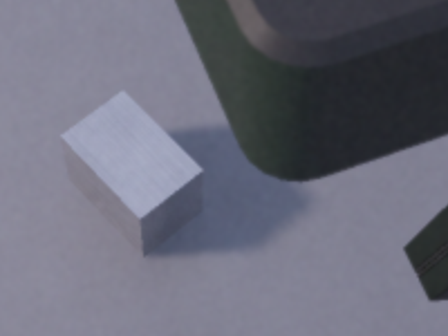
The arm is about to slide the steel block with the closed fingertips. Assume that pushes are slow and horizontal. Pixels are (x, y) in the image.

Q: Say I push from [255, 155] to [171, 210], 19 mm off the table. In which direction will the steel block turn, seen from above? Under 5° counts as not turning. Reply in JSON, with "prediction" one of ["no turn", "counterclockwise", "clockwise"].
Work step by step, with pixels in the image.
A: In the image, it goes mostly left.
The center of mass is at [133, 174]. Projected to the push's height, it's at [132, 166].
The push's line passes below the center of mass.
Pushing left, below the center of mass, turns it clockwise.
Answer: {"prediction": "clockwise"}
